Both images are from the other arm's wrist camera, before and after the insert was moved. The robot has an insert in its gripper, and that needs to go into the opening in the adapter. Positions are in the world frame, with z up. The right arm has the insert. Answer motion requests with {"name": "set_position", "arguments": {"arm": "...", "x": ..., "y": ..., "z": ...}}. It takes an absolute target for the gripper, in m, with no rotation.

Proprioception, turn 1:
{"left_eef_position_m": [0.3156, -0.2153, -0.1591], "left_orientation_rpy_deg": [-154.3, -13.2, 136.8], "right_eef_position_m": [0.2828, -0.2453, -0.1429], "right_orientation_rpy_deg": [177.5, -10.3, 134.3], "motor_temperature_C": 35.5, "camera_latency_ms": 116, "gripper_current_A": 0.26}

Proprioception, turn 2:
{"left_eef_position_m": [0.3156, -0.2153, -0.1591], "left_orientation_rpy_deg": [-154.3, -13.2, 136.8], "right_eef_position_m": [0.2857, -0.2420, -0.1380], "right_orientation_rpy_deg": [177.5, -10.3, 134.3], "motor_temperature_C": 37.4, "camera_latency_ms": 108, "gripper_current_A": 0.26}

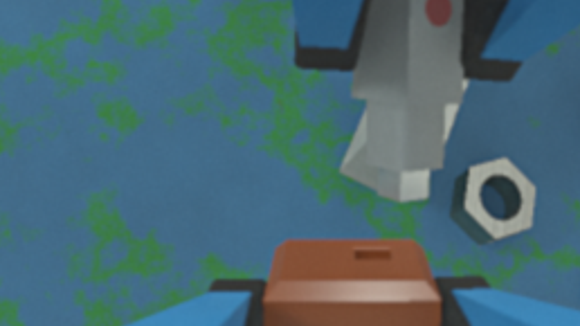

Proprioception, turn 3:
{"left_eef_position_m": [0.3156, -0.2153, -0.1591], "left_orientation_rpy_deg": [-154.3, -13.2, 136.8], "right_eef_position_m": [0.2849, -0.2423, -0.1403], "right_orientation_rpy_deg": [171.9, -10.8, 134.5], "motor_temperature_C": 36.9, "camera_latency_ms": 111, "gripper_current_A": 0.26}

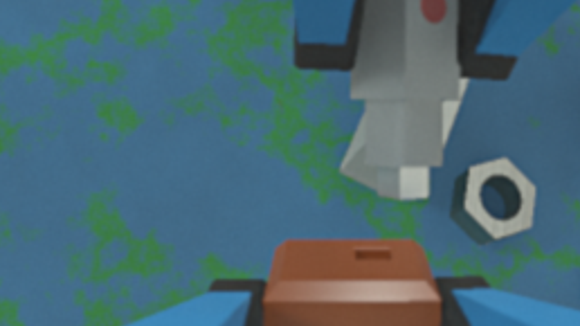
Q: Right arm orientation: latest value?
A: [171.9, -10.8, 134.5]

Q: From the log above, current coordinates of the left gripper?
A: [0.3156, -0.2153, -0.1591]

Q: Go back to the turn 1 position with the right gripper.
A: {"name": "set_position", "arguments": {"arm": "right", "x": 0.2828, "y": -0.2453, "z": -0.1429}}
